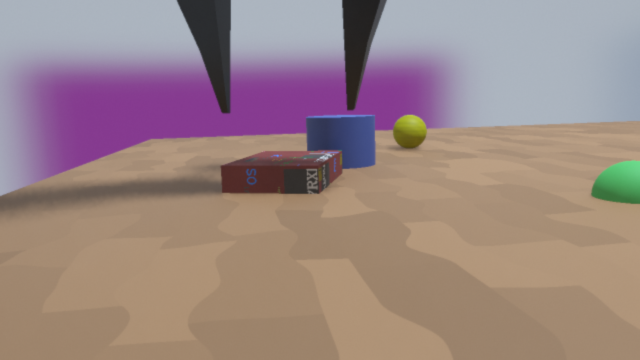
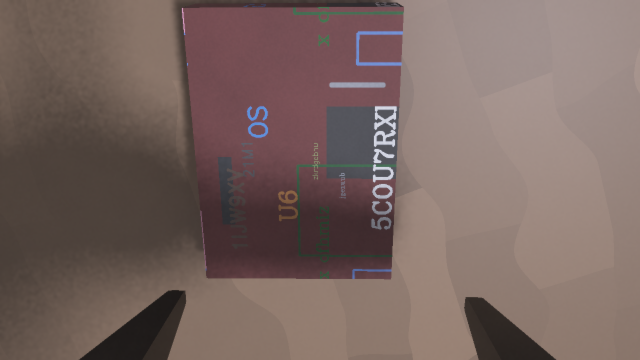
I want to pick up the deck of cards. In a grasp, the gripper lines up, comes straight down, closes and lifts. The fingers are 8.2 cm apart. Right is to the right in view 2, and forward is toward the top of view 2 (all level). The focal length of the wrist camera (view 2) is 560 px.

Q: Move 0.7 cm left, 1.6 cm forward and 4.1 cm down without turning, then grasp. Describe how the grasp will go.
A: It's held firmly, and lifts cleanly.

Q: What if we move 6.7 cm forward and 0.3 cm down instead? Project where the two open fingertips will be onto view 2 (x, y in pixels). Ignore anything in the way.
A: [165, 64] and [487, 70]

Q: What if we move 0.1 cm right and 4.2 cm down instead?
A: [215, 232] and [441, 237]

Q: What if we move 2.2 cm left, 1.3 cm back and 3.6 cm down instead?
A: [152, 271] and [377, 276]
